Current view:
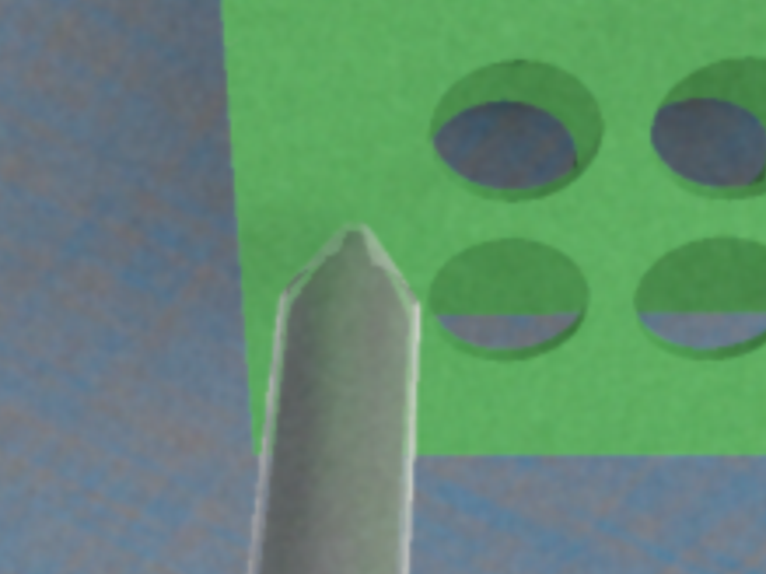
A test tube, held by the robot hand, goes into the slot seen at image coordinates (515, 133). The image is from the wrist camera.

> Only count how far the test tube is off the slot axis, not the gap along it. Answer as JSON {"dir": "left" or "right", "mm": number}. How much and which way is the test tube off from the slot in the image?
{"dir": "left", "mm": 12.0}
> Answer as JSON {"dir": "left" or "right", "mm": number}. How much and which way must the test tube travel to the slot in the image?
{"dir": "right", "mm": 12.0}
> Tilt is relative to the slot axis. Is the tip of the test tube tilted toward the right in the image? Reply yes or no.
yes
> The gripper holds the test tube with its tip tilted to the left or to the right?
The tip is tilted to the right.
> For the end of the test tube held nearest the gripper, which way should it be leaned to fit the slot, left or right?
right
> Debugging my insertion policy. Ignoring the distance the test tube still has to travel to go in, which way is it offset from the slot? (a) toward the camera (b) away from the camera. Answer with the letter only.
b
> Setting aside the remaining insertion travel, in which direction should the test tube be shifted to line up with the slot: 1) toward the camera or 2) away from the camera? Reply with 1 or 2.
1
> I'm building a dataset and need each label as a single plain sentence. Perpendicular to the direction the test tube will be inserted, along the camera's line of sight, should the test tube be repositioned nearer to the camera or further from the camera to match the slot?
It should be repositioned nearer to the camera.
